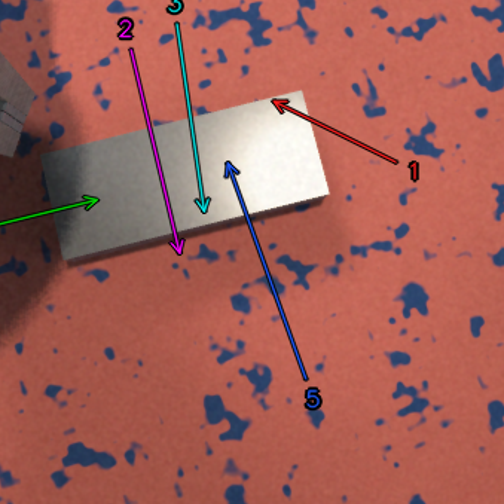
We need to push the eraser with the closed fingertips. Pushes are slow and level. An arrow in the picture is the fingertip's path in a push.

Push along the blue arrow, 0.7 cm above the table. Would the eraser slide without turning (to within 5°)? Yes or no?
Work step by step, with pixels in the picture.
The push goes from [306, 379] to [227, 163].
In the picture, it goes mostly up.
The center of mass is at [186, 177].
The push's line passes right of the center of mass.
Pushing up, right of the center of mass, turns it counterclockwise.
Answer: No
